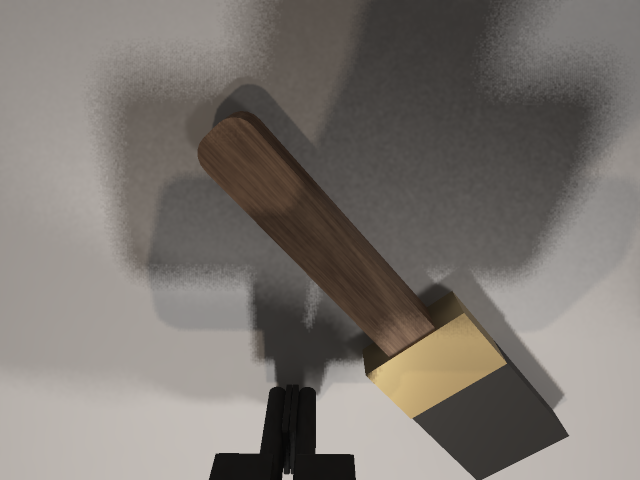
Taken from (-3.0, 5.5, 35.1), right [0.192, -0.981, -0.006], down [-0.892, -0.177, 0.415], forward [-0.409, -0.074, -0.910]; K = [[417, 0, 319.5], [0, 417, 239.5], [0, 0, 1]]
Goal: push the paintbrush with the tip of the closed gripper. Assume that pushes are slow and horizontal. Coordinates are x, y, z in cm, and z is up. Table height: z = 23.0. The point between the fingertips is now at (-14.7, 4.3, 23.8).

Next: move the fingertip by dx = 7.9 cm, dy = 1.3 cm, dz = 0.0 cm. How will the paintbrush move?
It slides, and turns clockwise by about 15° (seen from above).

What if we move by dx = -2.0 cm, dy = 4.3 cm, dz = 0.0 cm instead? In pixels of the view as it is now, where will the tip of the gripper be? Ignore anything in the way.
(171, 427)
